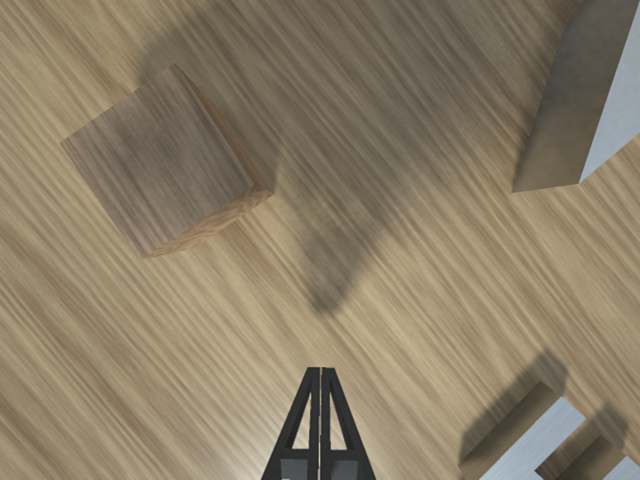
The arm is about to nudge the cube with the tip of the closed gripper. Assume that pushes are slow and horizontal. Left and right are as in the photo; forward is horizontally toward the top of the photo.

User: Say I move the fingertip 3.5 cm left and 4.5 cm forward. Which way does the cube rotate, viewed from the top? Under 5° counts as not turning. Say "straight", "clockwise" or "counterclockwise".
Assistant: clockwise

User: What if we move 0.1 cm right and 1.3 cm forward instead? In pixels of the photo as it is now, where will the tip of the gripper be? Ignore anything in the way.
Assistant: [323, 323]
